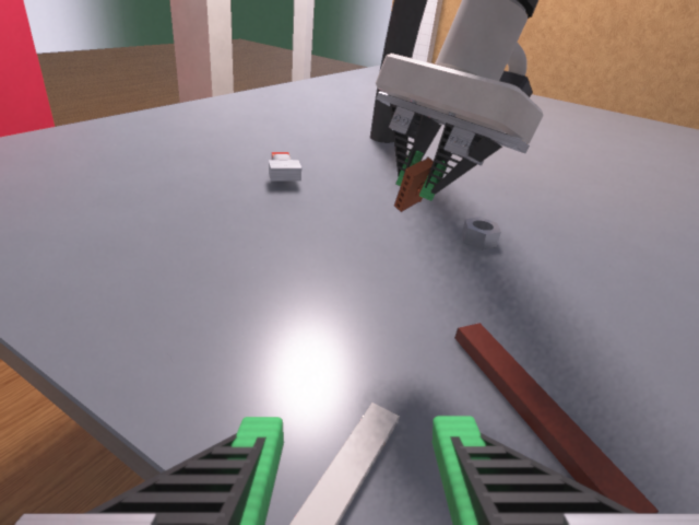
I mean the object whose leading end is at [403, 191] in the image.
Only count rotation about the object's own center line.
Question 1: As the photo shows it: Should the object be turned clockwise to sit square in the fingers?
no

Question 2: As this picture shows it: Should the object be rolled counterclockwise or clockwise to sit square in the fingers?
counterclockwise

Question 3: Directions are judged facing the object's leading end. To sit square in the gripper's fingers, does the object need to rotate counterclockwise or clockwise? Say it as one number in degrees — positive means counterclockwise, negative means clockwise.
19

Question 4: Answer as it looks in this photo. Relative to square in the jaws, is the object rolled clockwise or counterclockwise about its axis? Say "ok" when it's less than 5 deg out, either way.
clockwise
